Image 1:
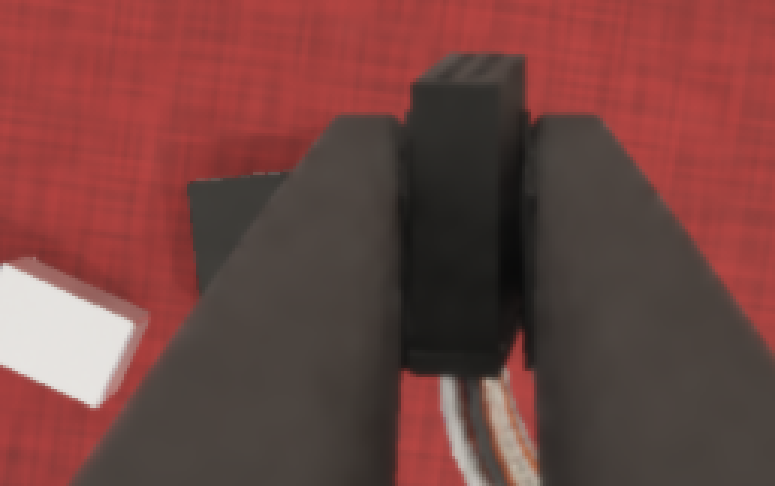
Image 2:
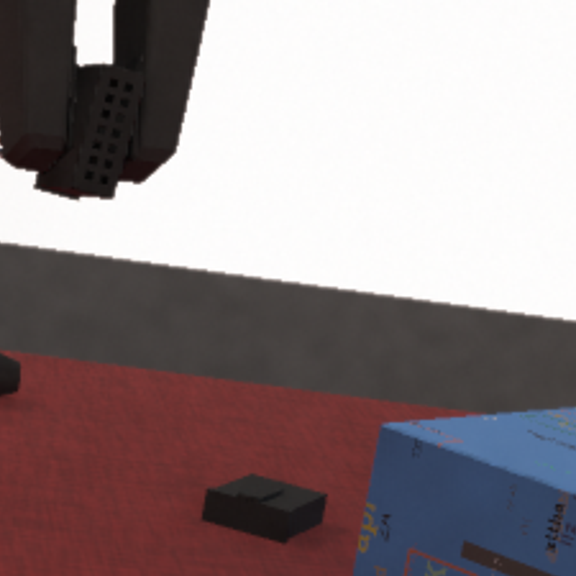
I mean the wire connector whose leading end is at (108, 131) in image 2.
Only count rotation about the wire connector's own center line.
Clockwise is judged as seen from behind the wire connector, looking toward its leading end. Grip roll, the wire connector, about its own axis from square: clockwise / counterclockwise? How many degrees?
8.4° counterclockwise
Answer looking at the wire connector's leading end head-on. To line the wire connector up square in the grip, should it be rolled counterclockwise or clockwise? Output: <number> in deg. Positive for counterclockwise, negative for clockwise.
8.4
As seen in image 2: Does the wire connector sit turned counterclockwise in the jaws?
No
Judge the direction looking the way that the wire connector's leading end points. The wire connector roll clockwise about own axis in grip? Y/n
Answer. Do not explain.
No
